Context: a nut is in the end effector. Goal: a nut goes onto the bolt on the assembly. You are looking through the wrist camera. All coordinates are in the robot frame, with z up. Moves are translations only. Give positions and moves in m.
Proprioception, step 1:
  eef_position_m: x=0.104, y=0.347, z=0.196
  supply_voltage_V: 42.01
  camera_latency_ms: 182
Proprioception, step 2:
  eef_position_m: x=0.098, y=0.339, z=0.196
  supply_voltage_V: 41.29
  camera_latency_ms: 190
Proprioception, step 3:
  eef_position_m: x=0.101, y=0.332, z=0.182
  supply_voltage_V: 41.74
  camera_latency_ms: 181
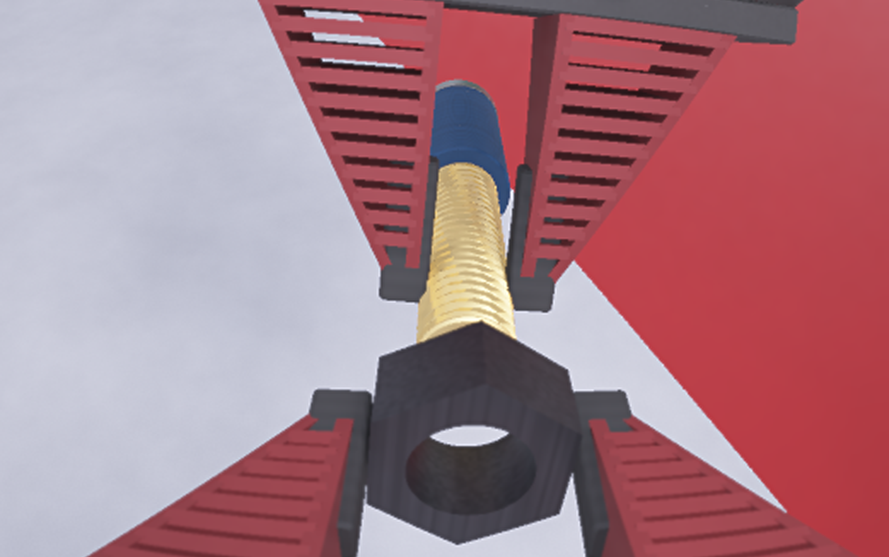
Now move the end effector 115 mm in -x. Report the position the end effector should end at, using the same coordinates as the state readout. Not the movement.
x=-0.014, y=0.332, z=0.182

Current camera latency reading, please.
181 ms

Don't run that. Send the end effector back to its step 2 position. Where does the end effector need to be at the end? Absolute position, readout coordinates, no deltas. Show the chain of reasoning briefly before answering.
Now at x=0.101, y=0.332, z=0.182
Move by x=-0.003, y=0.007, z=0.014
x: 0.101 - 0.003 = 0.098
y: 0.332 + 0.007 = 0.339
z: 0.182 + 0.014 = 0.196
Final answer: x=0.098, y=0.339, z=0.196
